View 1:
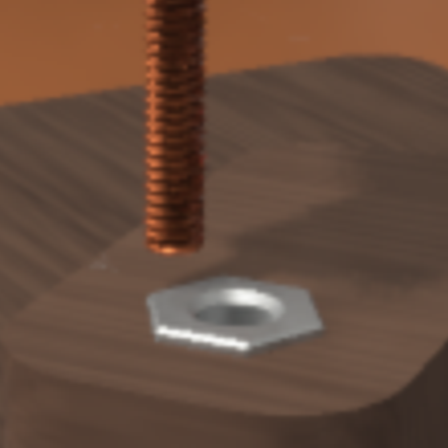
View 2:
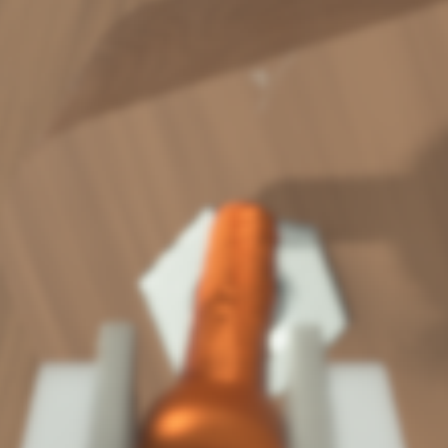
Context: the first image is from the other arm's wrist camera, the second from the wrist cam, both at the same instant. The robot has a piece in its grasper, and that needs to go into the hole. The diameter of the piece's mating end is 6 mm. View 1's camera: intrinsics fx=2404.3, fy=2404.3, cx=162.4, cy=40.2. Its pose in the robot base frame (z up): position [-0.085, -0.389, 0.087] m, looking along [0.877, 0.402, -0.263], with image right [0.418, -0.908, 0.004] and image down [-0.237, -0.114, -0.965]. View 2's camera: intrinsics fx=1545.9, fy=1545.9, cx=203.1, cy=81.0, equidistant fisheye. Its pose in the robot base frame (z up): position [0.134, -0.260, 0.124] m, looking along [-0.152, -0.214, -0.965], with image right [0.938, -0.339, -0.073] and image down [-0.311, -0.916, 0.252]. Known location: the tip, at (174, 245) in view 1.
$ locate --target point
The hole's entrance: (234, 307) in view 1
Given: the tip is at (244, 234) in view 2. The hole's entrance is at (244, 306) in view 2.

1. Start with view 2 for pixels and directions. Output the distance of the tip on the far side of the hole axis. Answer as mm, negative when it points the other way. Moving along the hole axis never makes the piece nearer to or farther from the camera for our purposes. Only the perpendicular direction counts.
-8

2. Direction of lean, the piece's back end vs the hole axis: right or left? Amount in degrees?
0.0°

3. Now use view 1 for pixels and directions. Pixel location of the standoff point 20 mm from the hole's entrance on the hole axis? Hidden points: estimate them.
(237, 106)

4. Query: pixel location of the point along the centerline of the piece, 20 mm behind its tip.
(175, 46)

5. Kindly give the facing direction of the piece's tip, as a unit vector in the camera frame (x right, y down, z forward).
[0.00, 0.96, 0.26]

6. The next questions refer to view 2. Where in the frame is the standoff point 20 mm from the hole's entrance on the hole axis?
(231, 412)

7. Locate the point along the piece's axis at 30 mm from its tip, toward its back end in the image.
(221, 398)

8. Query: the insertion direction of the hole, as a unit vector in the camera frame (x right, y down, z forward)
[0.07, -0.25, 0.96]

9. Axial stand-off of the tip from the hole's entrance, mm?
4 mm

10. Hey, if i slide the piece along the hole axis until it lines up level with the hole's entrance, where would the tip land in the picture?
(247, 217)

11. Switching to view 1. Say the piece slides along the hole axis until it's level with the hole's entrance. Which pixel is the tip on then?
(174, 285)

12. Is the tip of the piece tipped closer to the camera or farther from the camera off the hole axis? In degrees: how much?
0.0°

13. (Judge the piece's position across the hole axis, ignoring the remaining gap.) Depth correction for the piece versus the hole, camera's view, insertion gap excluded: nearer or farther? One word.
nearer

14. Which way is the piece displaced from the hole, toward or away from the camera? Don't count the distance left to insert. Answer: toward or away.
away

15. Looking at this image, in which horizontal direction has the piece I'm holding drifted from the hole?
To the left.

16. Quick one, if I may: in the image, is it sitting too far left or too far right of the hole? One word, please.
left
